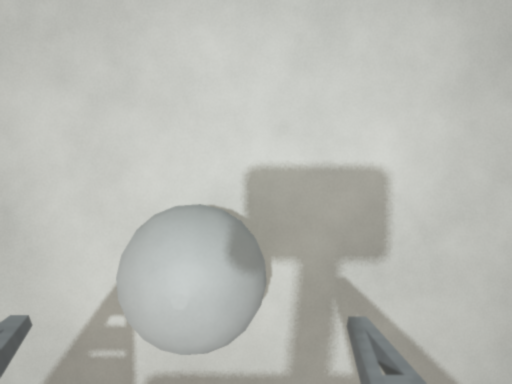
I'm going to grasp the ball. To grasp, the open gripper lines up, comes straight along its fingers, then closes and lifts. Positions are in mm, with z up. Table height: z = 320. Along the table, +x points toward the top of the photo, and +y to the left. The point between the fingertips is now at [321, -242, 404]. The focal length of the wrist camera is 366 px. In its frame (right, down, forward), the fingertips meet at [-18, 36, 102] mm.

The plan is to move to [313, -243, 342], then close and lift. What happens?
It's held firmly, and lifts cleanly.
